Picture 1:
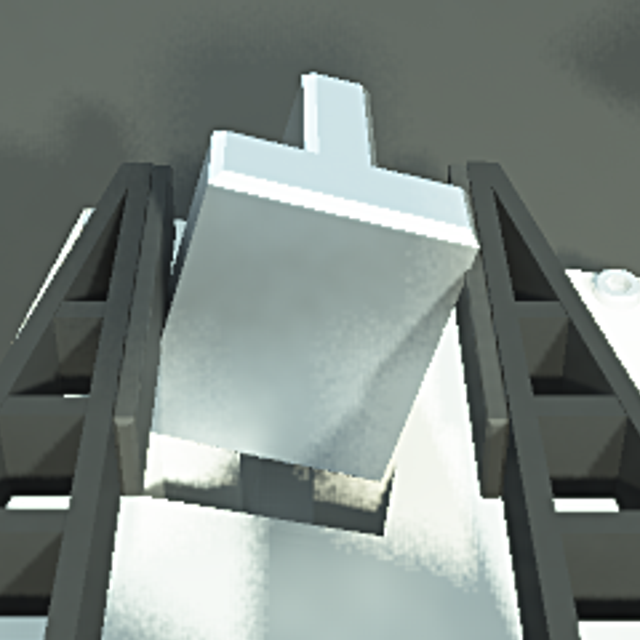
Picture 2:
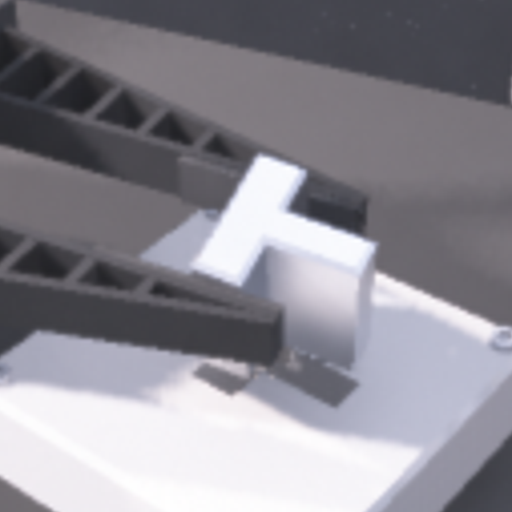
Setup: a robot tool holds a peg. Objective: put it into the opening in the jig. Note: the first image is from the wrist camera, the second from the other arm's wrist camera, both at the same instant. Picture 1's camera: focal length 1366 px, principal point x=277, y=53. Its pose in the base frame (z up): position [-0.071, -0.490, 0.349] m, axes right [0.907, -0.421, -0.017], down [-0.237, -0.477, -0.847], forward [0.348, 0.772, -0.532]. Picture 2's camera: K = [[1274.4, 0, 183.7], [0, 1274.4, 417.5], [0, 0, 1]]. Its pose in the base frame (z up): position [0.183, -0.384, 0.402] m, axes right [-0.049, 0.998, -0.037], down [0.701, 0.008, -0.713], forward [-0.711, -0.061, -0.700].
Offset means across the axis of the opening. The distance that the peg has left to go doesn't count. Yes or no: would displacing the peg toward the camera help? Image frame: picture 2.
Yes

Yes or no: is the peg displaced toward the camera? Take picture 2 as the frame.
No

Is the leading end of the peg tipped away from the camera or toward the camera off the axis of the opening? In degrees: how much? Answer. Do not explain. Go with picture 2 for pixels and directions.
Away, 17°

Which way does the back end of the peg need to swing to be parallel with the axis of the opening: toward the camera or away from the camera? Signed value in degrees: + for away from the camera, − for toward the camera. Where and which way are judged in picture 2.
17

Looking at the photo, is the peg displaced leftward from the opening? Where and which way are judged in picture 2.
No

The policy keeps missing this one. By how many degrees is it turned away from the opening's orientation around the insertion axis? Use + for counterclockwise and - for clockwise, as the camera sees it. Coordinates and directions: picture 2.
11°

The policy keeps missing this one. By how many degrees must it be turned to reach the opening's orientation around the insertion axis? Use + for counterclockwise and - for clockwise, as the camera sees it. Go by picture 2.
-11°

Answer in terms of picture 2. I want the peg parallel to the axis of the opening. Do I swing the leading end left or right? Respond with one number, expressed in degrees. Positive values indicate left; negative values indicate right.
2
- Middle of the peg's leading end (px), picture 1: x=258, y=379
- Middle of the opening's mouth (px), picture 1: x=281, y=419
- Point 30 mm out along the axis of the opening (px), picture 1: x=278, y=236
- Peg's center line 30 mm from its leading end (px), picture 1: x=326, y=182
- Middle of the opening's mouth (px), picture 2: x=289, y=366
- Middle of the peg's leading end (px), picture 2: x=297, y=334
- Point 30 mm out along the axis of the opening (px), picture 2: x=293, y=254
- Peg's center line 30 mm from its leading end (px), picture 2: x=295, y=251
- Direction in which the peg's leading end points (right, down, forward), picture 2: [0.09, 0.47, 0.88]
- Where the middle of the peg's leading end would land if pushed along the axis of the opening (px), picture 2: x=296, y=358
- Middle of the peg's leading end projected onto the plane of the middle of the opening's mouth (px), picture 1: x=259, y=417

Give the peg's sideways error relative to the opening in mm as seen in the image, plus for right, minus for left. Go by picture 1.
-3 mm
